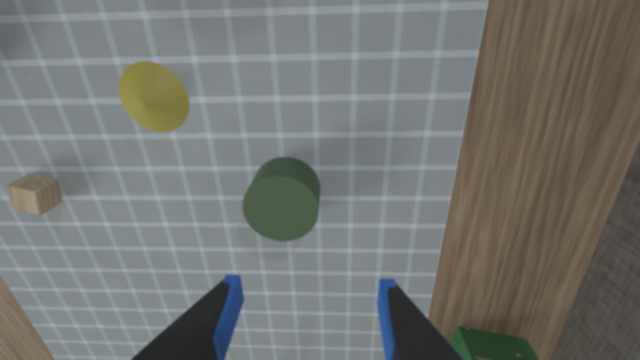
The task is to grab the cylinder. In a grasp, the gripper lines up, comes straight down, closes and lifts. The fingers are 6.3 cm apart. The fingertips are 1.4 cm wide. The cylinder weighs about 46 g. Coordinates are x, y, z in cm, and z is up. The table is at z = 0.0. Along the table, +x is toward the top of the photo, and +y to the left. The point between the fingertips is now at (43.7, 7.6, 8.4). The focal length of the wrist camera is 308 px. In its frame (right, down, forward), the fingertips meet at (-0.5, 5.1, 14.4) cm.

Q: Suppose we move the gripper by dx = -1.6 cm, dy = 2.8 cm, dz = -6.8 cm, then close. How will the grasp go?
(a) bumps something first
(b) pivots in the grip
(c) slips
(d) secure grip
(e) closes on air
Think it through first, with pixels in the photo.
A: Open fingertips: (231, 229) and (321, 230)
Their height above the table: 1.6 cm
Way in: clear.
The fingers overlap it by 1.3 cm from their tips.
They meet a corner or a slope.
That's too steep for friction to hold.
Answer: c

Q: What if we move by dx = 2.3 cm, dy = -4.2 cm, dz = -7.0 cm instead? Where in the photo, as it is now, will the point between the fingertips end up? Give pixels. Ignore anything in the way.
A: (383, 179)

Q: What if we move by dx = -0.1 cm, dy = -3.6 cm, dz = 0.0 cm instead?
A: (388, 294)
